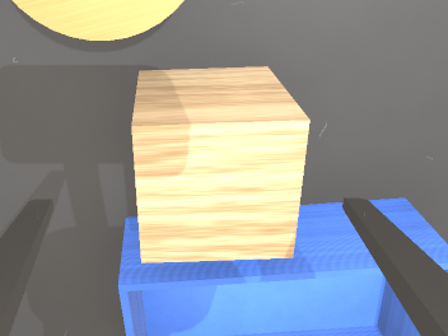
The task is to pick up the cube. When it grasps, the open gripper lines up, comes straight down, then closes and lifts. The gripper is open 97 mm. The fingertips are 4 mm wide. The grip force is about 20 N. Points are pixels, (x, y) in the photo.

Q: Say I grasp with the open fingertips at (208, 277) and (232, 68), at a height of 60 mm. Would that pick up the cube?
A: Yes.
